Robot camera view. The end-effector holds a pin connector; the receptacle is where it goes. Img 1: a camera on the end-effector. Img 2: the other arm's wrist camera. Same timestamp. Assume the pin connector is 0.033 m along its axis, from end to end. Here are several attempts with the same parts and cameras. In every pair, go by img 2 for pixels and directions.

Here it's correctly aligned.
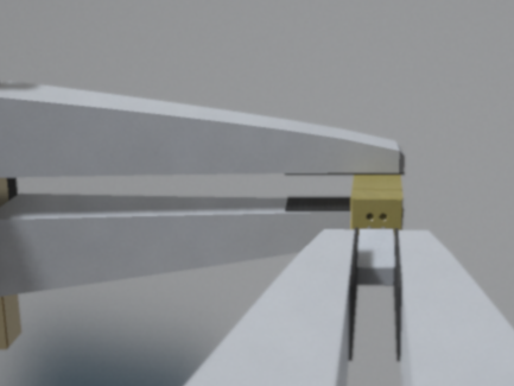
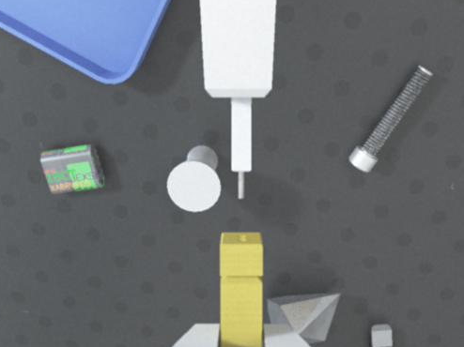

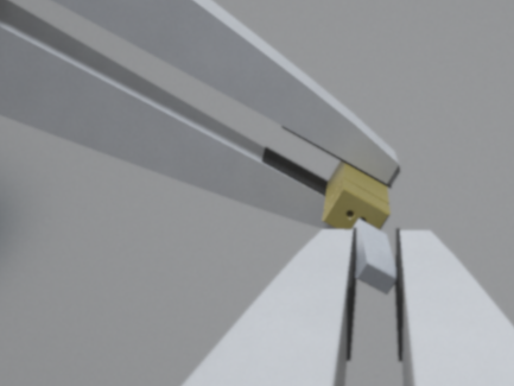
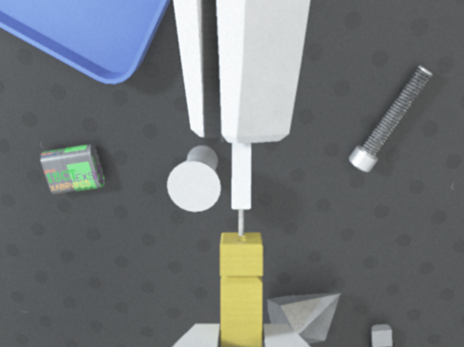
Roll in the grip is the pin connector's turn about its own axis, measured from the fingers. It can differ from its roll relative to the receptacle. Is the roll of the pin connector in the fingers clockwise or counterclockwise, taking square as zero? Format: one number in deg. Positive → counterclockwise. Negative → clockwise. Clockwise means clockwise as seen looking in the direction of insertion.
-32
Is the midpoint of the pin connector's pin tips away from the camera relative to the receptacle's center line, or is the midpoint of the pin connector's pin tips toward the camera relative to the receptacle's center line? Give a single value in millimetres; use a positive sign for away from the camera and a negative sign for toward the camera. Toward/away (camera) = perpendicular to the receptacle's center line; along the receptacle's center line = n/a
+2.7
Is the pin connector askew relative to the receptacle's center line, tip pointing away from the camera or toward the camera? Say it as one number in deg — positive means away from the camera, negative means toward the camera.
-5
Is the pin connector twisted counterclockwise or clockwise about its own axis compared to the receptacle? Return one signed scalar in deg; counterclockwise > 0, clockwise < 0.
-1
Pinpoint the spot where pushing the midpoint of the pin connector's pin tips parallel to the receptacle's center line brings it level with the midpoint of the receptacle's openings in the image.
[241, 235]

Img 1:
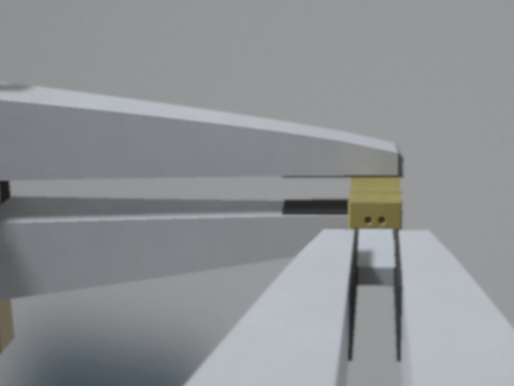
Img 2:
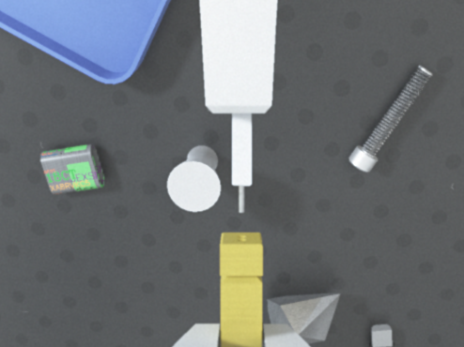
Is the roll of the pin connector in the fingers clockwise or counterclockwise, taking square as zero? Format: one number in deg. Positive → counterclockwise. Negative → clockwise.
0
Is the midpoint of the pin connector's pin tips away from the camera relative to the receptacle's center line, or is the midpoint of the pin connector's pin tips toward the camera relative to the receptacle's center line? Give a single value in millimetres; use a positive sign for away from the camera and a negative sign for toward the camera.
+0.1
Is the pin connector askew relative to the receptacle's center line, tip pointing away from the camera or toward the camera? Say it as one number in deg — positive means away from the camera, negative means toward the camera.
0
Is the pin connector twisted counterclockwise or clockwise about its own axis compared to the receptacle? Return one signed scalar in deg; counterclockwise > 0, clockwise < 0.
0
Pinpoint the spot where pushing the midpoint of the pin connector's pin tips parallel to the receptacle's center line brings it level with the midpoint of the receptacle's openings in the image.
[241, 238]

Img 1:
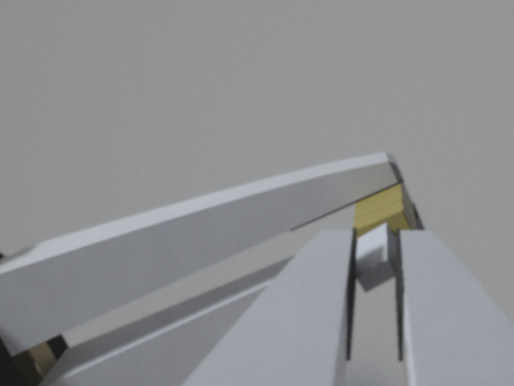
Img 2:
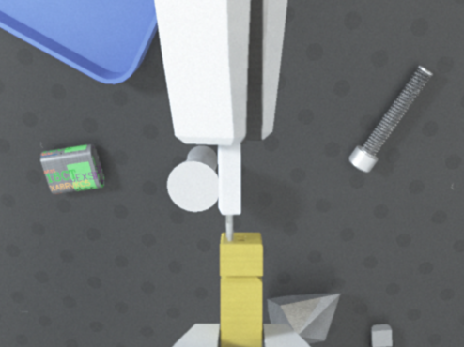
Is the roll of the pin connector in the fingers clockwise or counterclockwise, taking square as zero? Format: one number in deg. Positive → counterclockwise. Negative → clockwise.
+31
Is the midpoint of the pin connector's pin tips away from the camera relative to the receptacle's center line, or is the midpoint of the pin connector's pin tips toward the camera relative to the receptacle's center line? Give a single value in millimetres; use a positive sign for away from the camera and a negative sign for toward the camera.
-1.1
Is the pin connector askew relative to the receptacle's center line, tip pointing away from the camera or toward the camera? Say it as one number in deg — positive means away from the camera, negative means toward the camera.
0
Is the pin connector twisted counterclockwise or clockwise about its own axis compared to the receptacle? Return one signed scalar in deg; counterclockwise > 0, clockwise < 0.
+7
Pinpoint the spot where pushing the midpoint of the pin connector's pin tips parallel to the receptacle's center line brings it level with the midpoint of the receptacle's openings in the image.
[229, 239]

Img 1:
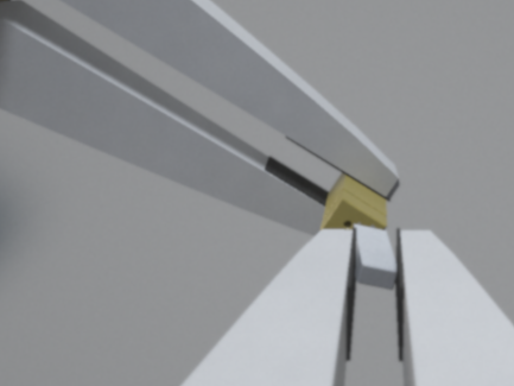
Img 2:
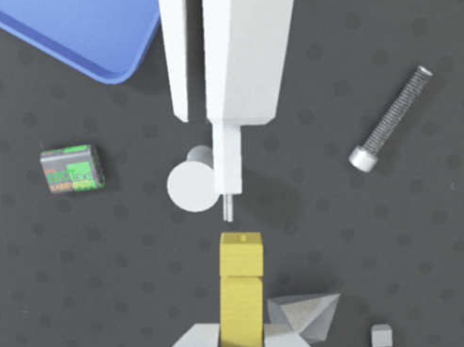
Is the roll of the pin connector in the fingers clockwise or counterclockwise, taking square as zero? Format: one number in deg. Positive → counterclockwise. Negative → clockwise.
-14
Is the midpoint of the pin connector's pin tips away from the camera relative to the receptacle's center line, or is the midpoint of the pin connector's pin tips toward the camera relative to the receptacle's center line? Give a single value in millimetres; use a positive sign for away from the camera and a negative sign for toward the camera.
+1.7
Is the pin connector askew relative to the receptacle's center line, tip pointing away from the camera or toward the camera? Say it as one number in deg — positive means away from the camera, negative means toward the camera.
-5
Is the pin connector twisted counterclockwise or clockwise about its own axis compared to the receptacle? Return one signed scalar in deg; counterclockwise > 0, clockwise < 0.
+19
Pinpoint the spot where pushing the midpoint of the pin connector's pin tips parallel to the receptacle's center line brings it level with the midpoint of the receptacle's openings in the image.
[228, 236]

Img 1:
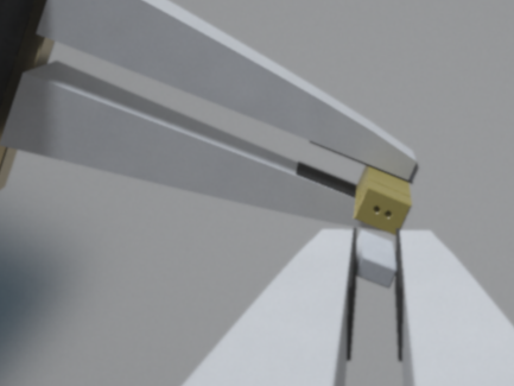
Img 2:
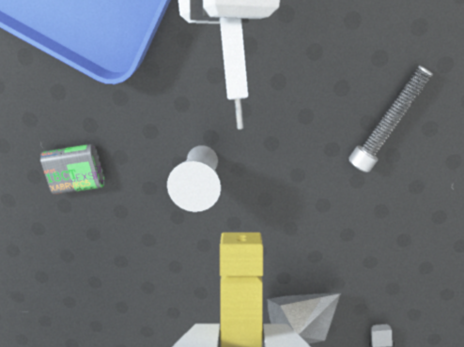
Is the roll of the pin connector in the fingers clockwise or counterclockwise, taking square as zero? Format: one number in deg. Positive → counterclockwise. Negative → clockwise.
-21
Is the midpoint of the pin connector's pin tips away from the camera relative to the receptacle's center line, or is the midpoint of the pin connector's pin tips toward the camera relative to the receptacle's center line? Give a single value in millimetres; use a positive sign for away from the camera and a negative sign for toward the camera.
-3.0
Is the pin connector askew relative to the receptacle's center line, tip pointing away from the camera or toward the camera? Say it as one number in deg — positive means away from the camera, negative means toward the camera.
0
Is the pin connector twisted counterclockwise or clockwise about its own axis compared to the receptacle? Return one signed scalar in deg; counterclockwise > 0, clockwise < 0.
+1
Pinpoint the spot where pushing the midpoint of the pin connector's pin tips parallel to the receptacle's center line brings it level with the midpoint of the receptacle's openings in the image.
[240, 240]
